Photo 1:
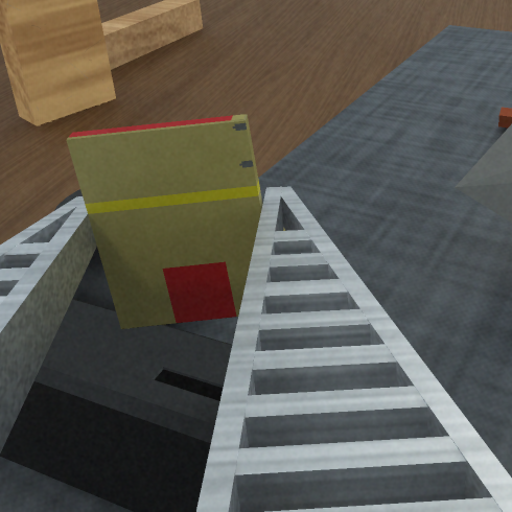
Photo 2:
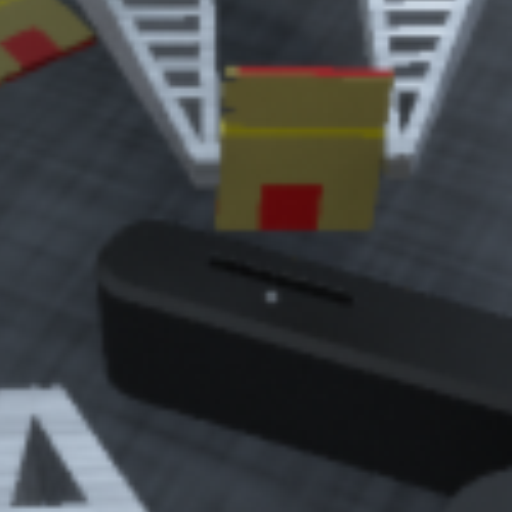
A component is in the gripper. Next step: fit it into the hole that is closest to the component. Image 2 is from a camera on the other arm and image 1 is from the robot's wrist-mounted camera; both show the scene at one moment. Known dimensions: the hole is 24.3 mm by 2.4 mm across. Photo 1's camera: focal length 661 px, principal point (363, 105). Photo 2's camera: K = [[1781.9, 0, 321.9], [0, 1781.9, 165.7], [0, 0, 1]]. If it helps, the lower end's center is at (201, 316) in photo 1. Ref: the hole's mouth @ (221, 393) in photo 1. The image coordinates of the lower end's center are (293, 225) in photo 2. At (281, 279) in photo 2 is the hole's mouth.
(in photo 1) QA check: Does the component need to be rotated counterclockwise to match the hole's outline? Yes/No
No
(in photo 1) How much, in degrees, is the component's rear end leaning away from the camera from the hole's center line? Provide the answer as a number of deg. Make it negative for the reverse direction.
3
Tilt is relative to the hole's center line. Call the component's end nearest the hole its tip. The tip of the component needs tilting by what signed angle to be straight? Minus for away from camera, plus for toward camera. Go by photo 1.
-3°
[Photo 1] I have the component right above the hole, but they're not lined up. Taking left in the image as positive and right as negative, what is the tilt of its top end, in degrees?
3°
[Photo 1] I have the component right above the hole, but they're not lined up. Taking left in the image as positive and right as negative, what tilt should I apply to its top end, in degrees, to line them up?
-3°
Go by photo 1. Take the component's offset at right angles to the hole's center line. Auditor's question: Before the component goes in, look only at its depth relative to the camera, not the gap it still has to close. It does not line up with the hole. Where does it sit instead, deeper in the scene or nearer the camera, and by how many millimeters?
Deeper in the scene, 2.2 mm
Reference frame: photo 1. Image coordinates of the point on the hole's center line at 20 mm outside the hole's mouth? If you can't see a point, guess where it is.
(206, 292)
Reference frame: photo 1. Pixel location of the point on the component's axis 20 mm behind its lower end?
(175, 203)
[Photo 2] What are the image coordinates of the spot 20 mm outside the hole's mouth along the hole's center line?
(281, 190)
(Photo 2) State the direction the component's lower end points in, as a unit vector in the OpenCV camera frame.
[-0.09, 0.71, 0.70]
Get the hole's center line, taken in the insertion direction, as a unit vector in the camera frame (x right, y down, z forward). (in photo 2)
[-0.02, 0.73, 0.69]
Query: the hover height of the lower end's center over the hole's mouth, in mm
14.0 mm
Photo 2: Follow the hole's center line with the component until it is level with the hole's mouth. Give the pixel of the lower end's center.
(292, 287)
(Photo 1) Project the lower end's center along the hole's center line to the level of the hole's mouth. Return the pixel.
(212, 385)
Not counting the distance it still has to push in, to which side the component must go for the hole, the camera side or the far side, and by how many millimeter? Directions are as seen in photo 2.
To the far side, 1.7 mm.
